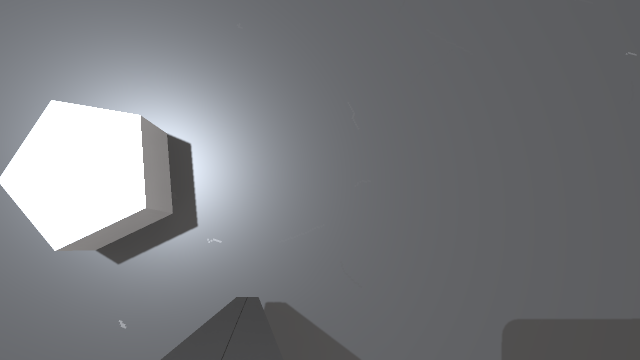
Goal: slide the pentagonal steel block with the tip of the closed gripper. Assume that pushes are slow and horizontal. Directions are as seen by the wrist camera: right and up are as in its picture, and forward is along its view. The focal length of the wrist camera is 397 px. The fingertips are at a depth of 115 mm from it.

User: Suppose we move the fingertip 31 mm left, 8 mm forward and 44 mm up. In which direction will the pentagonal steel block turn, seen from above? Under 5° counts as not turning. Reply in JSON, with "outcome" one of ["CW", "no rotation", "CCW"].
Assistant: {"outcome": "CCW"}
